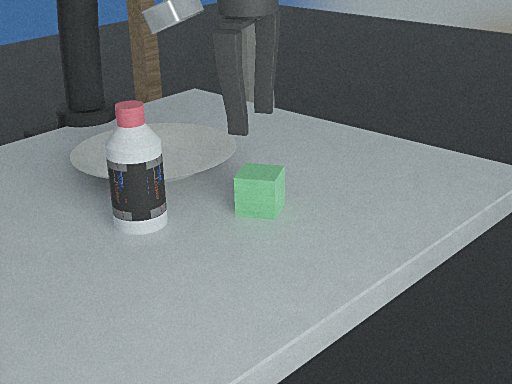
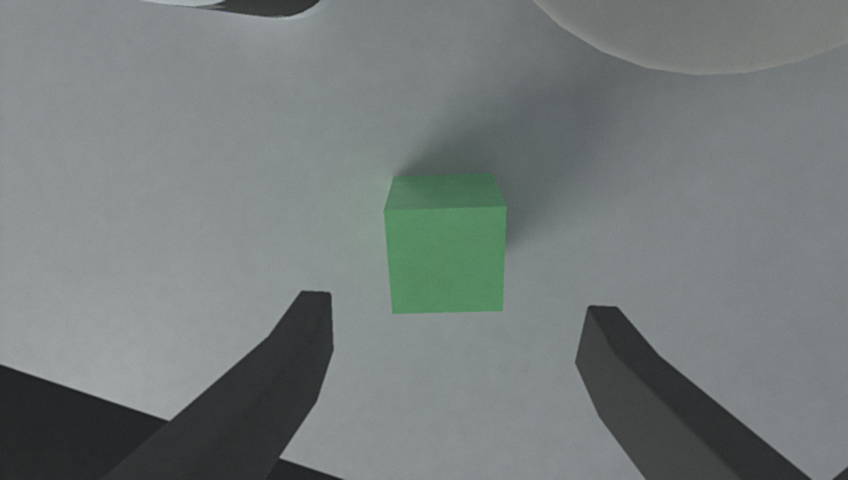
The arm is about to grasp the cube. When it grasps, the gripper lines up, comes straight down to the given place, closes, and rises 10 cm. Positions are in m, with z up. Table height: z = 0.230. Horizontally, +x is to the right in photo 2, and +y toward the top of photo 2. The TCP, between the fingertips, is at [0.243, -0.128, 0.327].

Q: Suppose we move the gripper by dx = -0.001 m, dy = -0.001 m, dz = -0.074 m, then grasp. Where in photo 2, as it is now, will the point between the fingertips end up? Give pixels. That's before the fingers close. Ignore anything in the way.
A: [446, 226]

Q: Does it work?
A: Yes

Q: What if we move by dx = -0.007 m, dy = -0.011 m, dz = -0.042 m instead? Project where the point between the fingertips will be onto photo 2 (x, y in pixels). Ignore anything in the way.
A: [431, 285]

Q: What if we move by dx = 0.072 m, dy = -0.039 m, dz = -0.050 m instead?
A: [630, 339]

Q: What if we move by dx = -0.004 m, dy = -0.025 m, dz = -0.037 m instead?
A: [438, 327]

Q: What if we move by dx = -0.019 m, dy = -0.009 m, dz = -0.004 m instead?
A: [386, 346]

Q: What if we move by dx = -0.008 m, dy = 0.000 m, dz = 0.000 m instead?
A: [427, 329]

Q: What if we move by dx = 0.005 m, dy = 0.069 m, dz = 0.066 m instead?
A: [610, 47]

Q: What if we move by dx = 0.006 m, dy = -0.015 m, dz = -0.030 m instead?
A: [469, 314]

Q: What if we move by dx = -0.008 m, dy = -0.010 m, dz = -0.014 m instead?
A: [425, 329]
